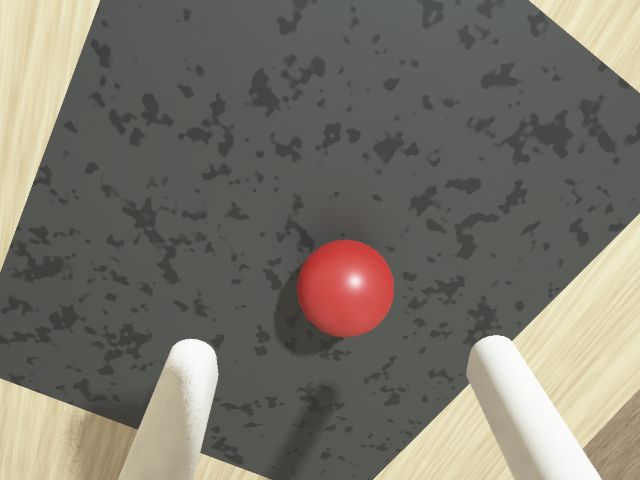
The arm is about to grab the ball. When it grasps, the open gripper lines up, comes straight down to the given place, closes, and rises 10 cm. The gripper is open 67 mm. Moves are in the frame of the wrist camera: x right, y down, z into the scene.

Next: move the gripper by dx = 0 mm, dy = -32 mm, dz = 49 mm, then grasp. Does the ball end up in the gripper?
No.
